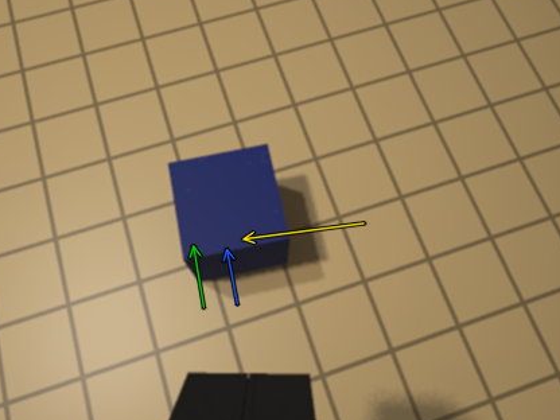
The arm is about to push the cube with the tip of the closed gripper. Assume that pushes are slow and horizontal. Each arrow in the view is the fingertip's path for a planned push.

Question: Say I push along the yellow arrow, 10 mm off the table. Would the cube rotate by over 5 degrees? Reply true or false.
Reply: true
